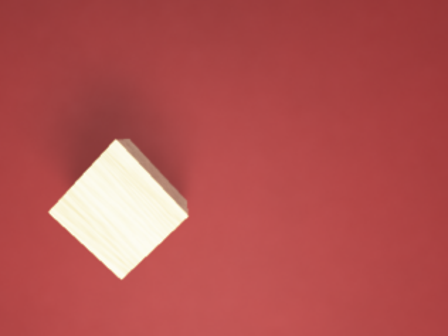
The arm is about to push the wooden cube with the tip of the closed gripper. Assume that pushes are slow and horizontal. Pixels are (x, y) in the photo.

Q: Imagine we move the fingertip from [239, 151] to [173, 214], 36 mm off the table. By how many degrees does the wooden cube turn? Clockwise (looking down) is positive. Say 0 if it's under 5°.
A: 24
